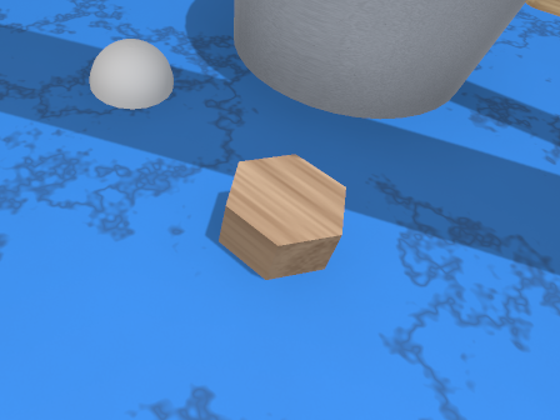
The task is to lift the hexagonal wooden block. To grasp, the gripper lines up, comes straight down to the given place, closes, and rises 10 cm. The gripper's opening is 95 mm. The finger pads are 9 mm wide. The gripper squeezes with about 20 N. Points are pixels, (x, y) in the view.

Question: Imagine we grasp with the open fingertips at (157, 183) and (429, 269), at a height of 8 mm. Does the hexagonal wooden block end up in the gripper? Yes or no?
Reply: Yes
